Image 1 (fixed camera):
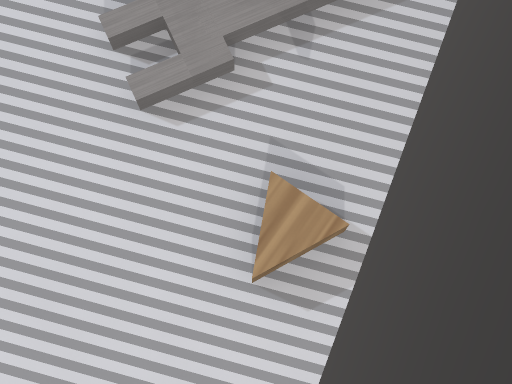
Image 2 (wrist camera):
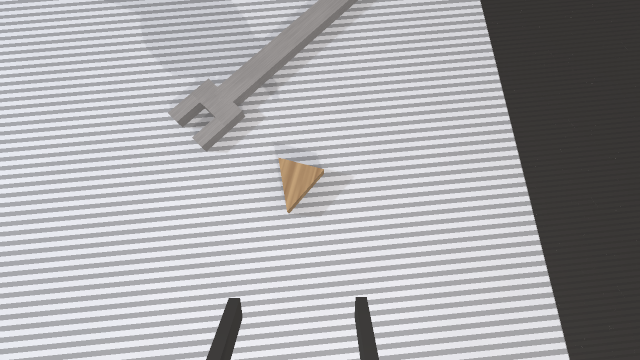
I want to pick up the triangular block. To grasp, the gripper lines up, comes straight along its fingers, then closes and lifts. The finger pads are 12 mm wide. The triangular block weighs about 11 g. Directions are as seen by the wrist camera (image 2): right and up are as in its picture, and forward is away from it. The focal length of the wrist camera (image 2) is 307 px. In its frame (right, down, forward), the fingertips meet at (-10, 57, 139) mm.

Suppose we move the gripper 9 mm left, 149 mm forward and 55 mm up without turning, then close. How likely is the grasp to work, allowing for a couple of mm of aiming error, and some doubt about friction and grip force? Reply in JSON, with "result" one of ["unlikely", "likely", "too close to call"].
{"result": "too close to call"}
